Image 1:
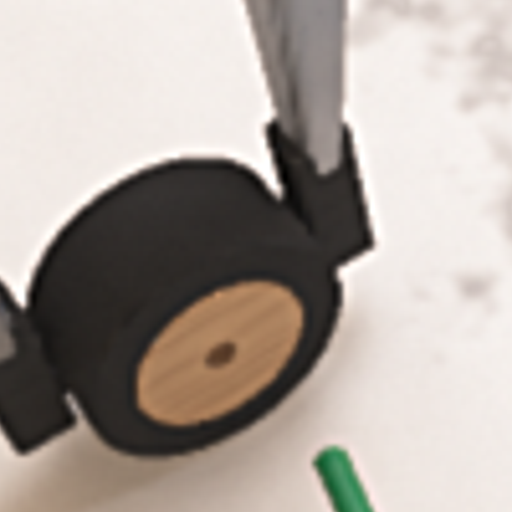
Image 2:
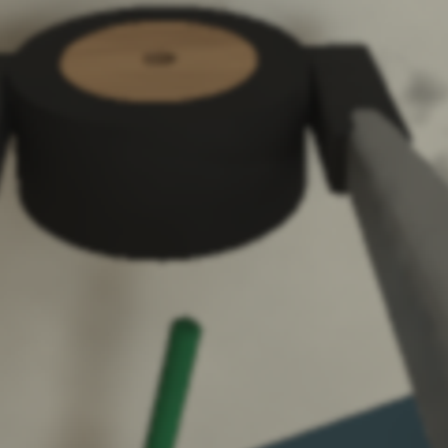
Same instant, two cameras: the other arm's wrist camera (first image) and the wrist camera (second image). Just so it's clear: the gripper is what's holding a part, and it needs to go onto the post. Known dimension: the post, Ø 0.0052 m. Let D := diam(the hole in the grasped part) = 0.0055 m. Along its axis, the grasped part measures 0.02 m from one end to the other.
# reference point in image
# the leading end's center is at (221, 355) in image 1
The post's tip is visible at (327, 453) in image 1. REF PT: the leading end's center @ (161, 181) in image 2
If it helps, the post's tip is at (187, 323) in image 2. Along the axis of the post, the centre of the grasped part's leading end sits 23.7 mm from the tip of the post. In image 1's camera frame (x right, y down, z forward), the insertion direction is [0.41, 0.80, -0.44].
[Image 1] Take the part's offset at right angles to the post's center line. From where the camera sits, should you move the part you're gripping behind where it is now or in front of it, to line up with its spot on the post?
In front
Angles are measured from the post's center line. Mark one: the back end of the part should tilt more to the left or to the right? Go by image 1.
right
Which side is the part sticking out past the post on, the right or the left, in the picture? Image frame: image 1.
left
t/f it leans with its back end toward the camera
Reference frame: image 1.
false
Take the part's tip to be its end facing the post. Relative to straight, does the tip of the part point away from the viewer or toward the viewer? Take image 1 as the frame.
toward
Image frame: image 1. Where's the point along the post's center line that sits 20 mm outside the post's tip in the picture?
(278, 344)
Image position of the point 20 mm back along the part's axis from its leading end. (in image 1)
(156, 270)
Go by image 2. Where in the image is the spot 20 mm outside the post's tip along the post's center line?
(211, 221)
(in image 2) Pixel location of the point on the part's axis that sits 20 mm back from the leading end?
(158, 61)
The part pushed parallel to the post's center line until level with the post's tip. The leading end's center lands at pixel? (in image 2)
(136, 304)
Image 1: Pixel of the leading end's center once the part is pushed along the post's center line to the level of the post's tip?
(277, 484)
